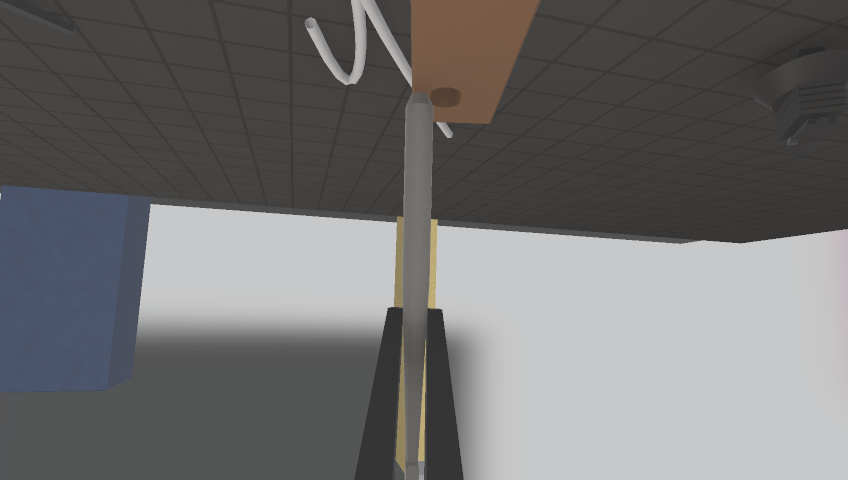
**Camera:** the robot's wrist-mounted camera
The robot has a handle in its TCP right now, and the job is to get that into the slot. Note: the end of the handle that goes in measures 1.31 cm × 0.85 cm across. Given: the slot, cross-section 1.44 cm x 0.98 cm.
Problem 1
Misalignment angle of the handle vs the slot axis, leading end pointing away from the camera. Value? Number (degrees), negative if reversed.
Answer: -9
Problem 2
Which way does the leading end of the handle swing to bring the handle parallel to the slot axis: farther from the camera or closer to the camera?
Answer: farther
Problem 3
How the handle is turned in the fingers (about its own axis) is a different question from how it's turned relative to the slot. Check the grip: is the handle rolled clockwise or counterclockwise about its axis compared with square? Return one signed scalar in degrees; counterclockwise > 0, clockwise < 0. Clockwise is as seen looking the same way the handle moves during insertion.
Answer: -3
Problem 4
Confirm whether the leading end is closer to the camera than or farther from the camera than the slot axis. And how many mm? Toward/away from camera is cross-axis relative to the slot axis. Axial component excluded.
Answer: 3 mm closer
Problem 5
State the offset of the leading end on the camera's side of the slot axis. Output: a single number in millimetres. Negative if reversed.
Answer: 3
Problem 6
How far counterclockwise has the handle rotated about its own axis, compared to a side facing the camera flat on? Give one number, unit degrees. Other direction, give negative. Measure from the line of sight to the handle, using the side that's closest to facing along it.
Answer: -3
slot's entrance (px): (445, 97)
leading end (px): (419, 96)
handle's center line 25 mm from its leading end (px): (417, 176)
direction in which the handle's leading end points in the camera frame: [0.02, -1.00, -0.02]
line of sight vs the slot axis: 65 degrees
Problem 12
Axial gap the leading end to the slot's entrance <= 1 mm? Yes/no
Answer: yes
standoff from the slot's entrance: 1 mm
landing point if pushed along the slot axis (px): (419, 93)
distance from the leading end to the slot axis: 9 mm
